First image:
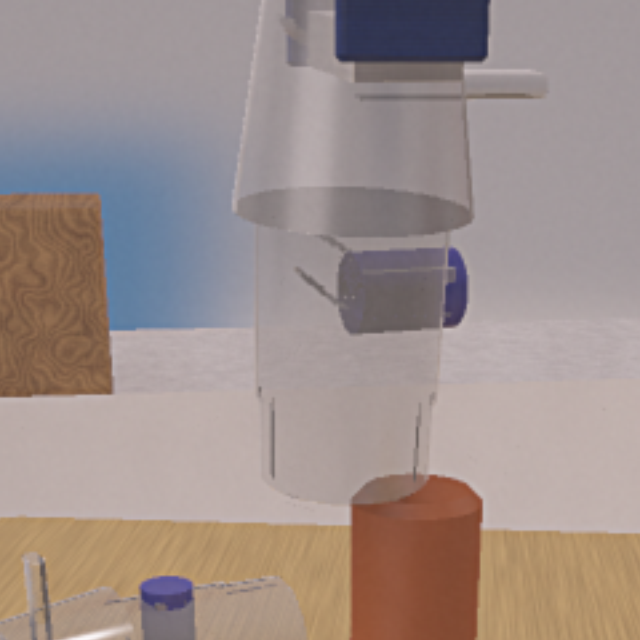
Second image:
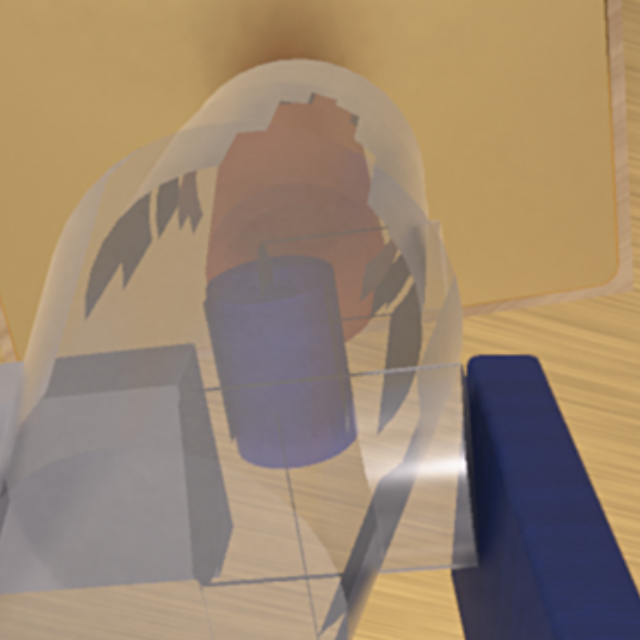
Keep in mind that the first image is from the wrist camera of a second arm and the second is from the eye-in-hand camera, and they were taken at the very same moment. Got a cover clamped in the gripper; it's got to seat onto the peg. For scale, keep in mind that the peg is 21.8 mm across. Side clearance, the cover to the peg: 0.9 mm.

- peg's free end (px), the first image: (417, 488)
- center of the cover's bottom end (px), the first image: (343, 472)
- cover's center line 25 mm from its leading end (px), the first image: (349, 318)
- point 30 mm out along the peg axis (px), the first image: (421, 300)
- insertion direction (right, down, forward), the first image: [0.00, 0.91, 0.40]
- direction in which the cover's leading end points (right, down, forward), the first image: [-0.04, 0.86, 0.51]
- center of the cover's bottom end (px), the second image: (300, 184)
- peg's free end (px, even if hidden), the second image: (297, 278)
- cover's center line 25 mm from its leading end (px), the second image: (273, 264)
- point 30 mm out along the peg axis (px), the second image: (302, 388)
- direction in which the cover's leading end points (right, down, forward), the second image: [0.12, -0.48, 0.87]
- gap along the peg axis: 3.2 mm
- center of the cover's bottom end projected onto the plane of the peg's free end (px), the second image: (300, 176)
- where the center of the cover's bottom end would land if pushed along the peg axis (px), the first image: (343, 491)
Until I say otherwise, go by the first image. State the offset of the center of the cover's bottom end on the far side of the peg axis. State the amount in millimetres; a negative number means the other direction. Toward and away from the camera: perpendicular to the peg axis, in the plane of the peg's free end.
-2.4
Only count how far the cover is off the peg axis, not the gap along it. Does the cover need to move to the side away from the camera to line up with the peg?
Yes
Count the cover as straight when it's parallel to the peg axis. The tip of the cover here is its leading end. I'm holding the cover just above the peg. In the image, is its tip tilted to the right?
No
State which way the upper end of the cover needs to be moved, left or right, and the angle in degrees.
Left, 2.0 degrees
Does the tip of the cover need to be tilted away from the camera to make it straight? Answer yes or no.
no
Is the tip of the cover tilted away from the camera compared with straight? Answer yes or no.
yes
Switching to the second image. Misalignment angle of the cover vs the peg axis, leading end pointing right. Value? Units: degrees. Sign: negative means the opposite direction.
+7.0
